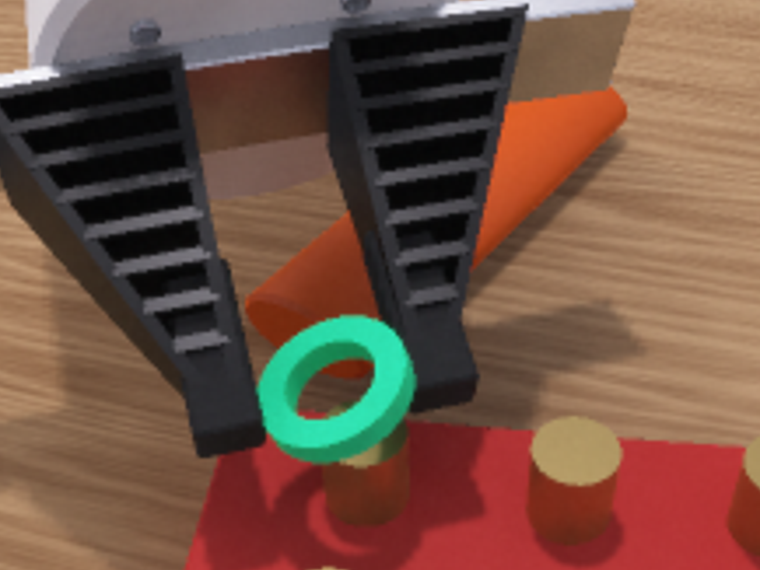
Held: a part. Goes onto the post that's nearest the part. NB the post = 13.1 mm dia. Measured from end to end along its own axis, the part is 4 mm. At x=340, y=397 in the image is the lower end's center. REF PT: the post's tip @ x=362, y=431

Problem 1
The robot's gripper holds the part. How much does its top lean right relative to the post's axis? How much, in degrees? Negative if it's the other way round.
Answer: -19
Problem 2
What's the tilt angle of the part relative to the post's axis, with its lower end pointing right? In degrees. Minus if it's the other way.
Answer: 19
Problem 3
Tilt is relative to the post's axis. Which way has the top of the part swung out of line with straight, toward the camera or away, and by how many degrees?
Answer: Toward the camera, 4°
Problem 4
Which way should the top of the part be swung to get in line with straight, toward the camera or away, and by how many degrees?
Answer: Away from the camera, 4°
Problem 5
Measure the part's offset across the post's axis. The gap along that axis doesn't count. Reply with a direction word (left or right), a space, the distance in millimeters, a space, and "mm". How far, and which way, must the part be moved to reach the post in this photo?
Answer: right 2.8 mm
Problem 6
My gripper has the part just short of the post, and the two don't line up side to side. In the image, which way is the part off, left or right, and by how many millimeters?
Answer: Left, 2.8 mm
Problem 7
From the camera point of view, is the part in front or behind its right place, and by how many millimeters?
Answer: Behind, 1.5 mm
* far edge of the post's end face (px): x=360, y=399
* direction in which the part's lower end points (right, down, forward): [0.26, 0.64, 0.73]
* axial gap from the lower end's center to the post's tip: 0.61 cm
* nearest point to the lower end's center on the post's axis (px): x=360, y=403
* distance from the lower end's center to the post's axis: 0.32 cm
